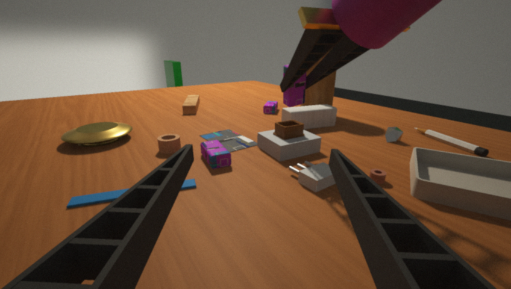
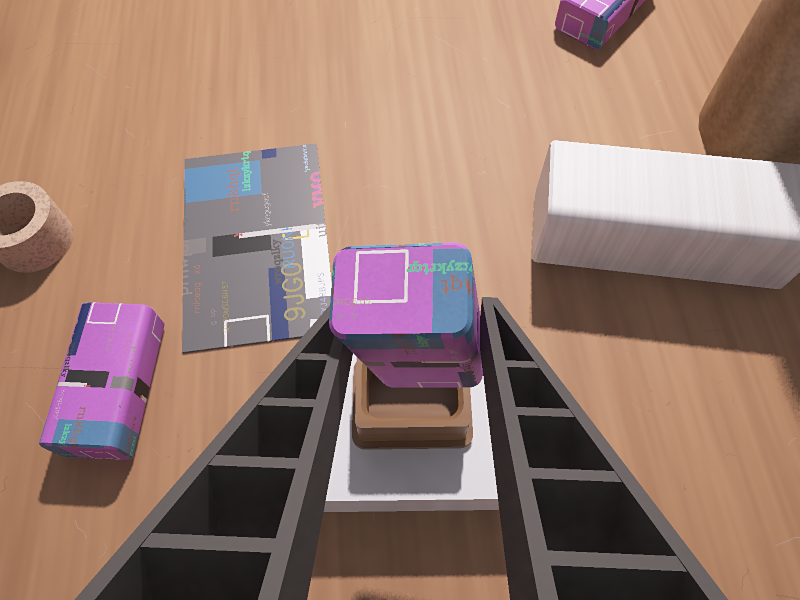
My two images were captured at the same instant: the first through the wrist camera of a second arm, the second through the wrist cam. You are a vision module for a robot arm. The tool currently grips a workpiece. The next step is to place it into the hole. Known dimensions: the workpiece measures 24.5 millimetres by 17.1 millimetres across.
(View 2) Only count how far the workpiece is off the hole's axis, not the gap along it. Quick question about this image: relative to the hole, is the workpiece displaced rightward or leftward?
It's displaced rightward.
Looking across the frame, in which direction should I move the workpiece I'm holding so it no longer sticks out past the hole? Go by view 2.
To the left.
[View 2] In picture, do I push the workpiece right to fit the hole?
No
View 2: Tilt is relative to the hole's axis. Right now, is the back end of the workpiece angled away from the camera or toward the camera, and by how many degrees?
Toward the camera, 9 degrees
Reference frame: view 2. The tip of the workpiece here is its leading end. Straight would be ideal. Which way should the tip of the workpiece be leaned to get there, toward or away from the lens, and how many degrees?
Toward the lens, 9°
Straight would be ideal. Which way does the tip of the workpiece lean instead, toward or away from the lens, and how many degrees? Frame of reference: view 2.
Away from the lens, 9°
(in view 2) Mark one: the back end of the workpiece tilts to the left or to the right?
left
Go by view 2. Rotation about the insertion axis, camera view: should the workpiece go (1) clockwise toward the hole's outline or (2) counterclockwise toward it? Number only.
2
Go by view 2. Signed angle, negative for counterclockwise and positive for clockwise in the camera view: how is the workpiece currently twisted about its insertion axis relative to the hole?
3°
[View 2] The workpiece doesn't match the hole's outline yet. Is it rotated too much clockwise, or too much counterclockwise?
It's rotated too much clockwise.
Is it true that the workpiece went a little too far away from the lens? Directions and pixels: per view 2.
No
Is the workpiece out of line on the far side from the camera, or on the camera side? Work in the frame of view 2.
On the camera side, 0.7 mm.
